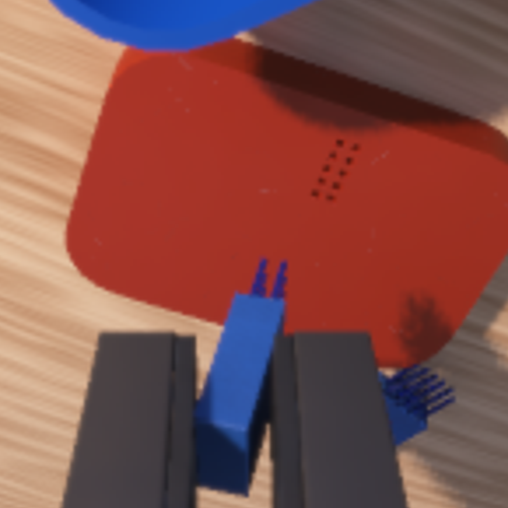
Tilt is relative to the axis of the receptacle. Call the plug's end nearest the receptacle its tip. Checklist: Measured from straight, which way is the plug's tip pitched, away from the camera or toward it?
The tip is pitched 3° toward the camera.

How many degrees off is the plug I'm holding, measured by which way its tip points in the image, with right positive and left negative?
9°

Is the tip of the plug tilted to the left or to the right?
The tip is tilted to the right.

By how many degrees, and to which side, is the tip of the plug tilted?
9° to the right

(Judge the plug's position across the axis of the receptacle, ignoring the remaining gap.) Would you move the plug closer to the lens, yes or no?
No

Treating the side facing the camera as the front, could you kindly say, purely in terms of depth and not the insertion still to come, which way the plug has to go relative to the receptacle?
Toward the back

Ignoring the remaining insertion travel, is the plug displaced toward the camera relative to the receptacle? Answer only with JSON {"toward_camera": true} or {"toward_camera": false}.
{"toward_camera": true}

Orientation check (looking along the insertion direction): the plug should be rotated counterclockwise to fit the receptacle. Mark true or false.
False

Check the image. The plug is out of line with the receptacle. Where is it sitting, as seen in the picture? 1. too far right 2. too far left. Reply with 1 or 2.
2

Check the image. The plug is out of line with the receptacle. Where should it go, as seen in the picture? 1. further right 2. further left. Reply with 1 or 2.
1

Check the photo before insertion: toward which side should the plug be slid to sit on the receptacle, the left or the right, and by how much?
The right, 7.9 mm
